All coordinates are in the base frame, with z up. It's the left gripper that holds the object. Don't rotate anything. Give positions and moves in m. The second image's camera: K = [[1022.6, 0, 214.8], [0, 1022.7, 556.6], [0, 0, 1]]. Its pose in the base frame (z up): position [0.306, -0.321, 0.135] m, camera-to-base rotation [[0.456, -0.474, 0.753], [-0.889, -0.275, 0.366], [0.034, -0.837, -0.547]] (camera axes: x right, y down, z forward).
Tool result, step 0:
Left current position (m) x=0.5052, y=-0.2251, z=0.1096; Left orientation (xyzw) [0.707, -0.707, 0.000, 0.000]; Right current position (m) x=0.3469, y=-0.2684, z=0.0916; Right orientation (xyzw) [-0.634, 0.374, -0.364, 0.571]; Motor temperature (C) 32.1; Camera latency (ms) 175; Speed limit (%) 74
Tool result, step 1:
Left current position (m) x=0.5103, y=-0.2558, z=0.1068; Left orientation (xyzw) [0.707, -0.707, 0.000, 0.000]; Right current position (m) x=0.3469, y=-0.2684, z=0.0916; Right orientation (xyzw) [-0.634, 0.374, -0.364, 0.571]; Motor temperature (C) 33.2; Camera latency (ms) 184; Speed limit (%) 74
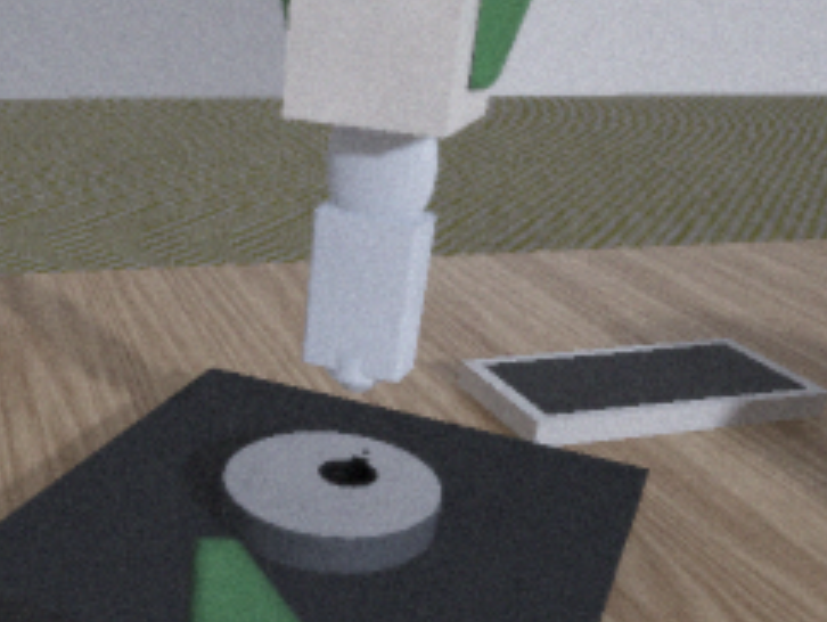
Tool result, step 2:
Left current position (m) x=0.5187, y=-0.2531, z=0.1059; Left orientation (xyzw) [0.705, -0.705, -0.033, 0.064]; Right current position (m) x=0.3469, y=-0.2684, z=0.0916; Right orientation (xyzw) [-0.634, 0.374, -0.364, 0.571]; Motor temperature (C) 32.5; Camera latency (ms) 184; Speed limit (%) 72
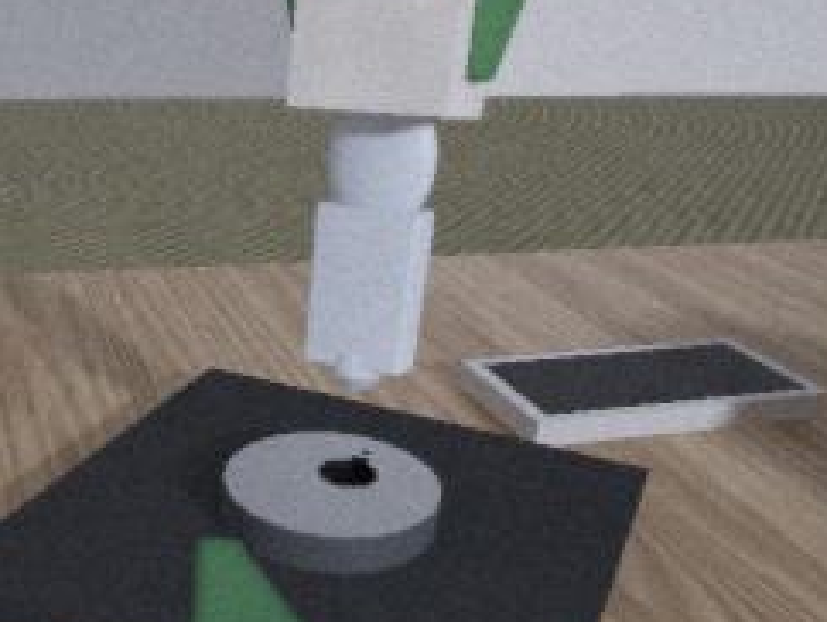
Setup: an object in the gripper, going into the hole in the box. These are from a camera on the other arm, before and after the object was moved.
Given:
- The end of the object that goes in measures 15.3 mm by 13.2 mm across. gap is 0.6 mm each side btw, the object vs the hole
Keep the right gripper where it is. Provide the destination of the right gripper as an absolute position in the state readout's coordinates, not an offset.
x=0.3469, y=-0.2684, z=0.0916
